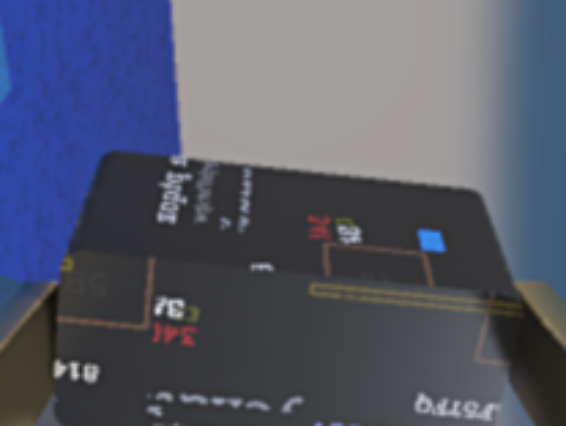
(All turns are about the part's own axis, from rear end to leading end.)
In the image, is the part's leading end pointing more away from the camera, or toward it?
away
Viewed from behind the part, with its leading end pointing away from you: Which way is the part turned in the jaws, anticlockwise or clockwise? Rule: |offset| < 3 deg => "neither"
clockwise
